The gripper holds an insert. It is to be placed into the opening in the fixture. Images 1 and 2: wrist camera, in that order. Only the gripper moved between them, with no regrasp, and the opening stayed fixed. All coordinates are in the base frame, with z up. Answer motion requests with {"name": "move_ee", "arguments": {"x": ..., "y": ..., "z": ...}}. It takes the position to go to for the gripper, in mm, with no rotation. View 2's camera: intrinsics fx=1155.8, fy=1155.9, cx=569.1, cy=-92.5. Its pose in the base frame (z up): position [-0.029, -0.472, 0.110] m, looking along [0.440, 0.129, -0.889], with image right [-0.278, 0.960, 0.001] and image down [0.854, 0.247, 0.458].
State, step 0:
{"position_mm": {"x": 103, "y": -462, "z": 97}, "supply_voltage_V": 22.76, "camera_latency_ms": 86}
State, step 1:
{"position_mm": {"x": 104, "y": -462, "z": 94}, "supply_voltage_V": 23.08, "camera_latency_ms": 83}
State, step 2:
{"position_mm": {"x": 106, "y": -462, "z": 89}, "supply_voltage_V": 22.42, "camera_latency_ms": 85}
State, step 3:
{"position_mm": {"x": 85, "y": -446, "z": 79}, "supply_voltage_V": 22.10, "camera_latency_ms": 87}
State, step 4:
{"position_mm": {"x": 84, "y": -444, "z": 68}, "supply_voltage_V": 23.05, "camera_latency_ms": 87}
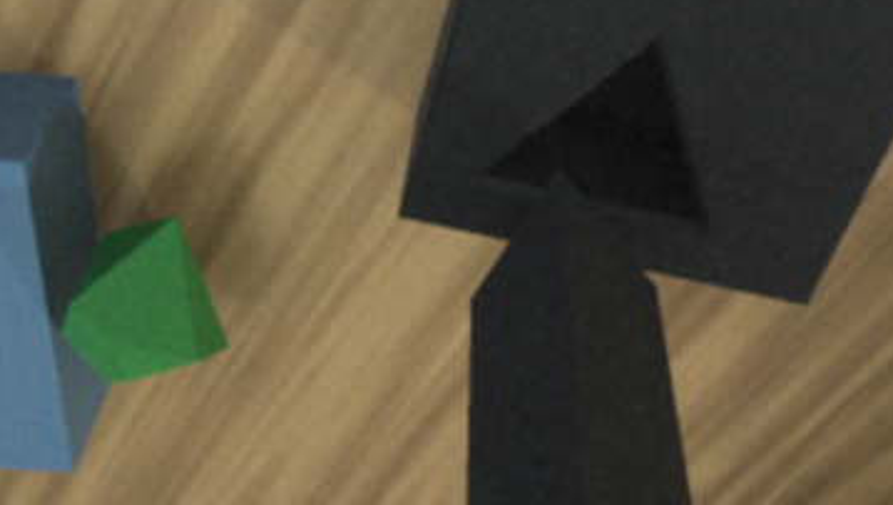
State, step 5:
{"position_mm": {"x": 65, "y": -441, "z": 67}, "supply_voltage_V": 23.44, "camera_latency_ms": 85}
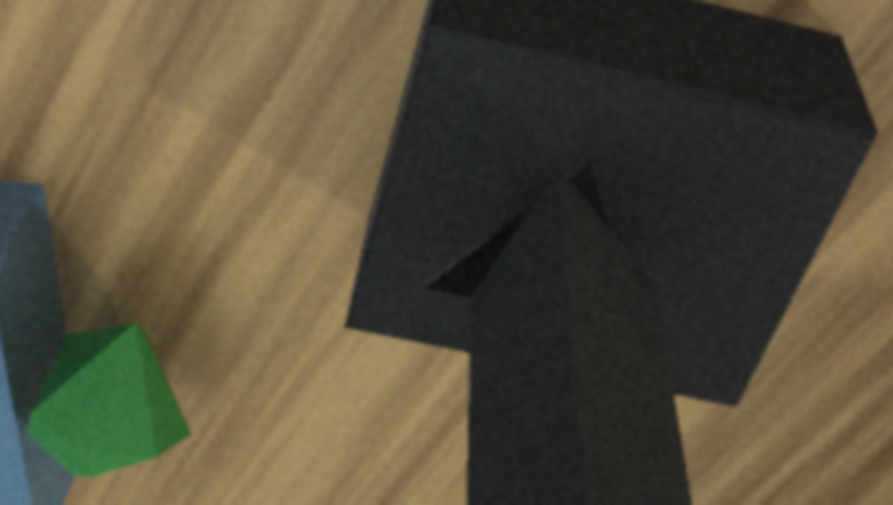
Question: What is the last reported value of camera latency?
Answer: 85 ms
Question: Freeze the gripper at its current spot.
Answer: {"name": "move_ee", "arguments": {"x": 65, "y": -441, "z": 67}}
